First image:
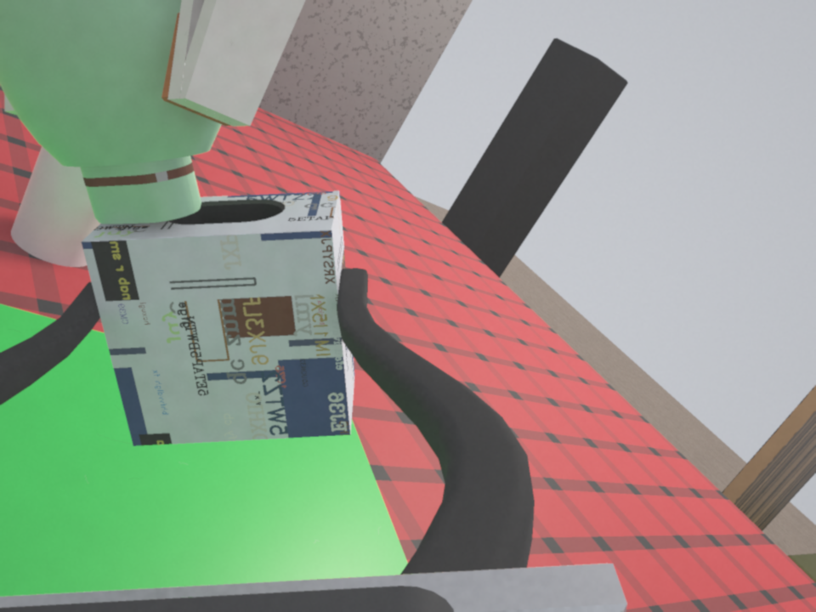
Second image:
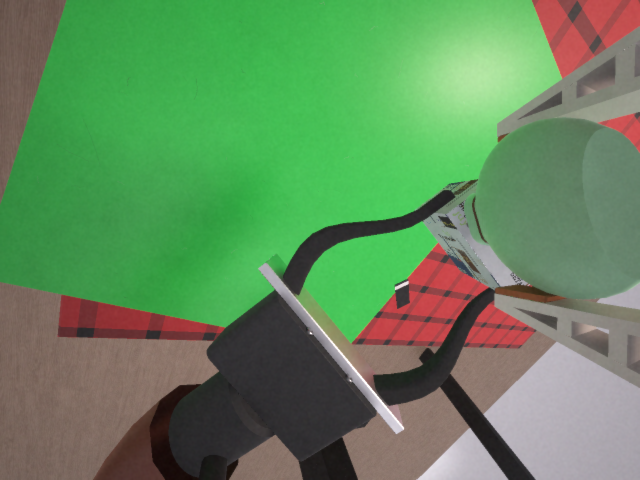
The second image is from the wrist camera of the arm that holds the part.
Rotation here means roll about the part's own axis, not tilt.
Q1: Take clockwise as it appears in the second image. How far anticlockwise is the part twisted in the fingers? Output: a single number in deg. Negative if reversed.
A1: +16
